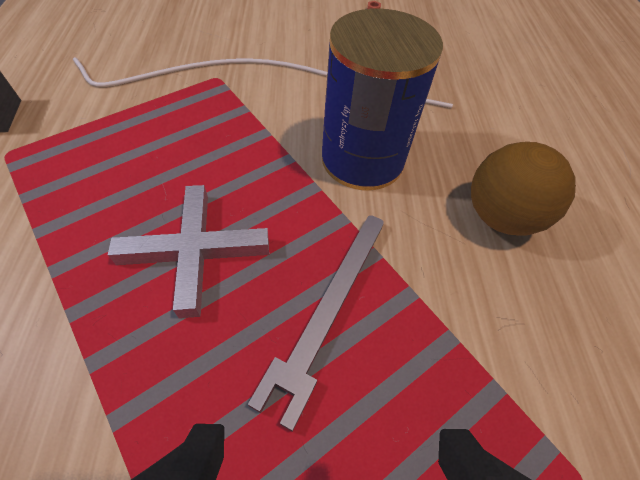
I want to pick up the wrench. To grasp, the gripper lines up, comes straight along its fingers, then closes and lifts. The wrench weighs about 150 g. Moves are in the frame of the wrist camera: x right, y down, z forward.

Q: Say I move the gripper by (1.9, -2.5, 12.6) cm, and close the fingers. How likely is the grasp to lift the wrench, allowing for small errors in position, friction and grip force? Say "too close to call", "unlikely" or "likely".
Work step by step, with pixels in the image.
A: Open fingertips: (304, 298) and (408, 302)
Their height above the table: 2.0 cm
Way in: clear.
Between the pads: nothing. They close 1.2 cm short of it.
Answer: unlikely

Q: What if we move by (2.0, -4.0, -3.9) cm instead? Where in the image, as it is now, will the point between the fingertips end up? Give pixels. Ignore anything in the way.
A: (435, 355)

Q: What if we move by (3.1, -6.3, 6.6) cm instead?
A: (391, 242)

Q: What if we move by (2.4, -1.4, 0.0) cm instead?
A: (410, 400)

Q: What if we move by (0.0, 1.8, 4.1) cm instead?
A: (329, 434)
